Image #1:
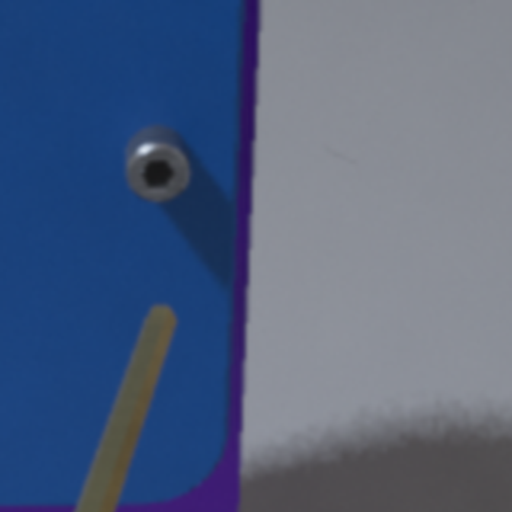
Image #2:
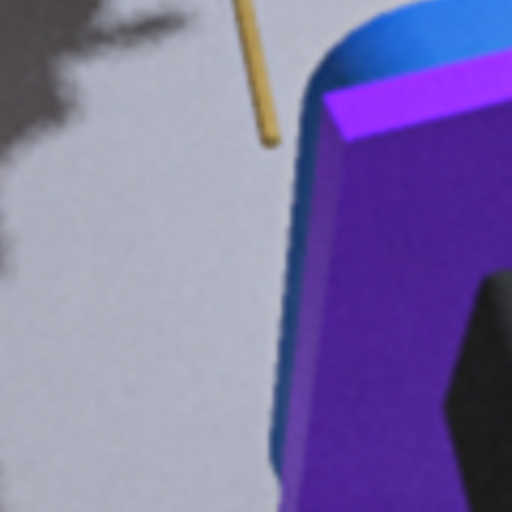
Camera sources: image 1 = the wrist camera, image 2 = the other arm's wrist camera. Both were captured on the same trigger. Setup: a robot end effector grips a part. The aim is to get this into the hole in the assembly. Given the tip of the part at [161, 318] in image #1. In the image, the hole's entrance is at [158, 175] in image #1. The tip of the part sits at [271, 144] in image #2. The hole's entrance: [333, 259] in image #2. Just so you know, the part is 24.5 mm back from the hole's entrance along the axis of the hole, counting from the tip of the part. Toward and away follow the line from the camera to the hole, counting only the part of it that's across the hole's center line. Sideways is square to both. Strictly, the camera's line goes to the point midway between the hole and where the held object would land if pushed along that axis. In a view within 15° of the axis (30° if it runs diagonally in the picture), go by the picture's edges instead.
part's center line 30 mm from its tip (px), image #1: [116, 447]
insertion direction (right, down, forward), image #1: [-0.02, -0.68, 0.73]
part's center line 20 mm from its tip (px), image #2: [248, 32]
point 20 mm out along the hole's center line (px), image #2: [283, 151]
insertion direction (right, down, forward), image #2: [0.27, 0.79, -0.55]
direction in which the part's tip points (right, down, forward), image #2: [0.12, 0.90, -0.43]
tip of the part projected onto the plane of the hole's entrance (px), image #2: [331, 274]
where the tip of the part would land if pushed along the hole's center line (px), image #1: [157, 203]
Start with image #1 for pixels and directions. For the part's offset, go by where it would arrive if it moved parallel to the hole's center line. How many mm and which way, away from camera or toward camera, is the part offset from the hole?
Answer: 3.5 mm away from the camera.
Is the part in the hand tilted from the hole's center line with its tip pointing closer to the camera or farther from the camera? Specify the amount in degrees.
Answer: farther, 9 degrees
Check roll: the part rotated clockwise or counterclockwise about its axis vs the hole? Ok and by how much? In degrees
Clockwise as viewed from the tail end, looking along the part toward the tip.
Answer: Unclear from this view: probably between 24 degrees clockwise and 4 degrees counterclockwise. I'd look again from closer, or from another side.
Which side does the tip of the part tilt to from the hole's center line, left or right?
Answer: right
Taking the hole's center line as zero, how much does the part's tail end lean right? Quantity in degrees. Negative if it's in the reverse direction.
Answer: -8
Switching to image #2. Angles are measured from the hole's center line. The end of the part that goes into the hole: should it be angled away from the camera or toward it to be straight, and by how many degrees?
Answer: Toward the camera, 6°
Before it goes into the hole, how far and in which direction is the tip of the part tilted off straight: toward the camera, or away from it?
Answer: 6° away from the camera
